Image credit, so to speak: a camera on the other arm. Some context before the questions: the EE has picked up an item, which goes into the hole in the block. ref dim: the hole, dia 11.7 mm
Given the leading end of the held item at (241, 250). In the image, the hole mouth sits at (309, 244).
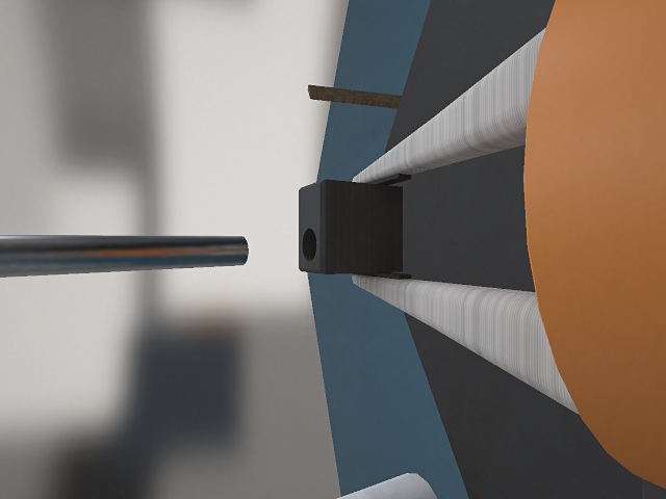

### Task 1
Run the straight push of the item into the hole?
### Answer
Not yet. Swing the item's rear end 11° away from the viewer, pivoting on its tip. Move the item 2.0 mm toward the top of the picture and 4.5 mm toward the viewer. Then guide it straight in.
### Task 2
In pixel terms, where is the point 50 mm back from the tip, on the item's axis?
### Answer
(52, 254)
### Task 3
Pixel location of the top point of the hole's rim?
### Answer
(309, 228)
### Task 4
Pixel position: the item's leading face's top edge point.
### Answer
(241, 235)
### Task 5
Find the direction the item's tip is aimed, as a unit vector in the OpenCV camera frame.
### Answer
[0.77, -0.02, 0.64]
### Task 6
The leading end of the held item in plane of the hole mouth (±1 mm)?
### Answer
no
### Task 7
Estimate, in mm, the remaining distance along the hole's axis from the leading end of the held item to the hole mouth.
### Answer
22.4 mm
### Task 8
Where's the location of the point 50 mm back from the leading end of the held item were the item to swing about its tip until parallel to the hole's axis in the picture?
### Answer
(54, 250)
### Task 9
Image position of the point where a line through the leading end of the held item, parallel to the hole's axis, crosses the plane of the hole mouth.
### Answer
(303, 250)
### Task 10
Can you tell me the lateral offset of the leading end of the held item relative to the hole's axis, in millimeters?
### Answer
4.9 mm
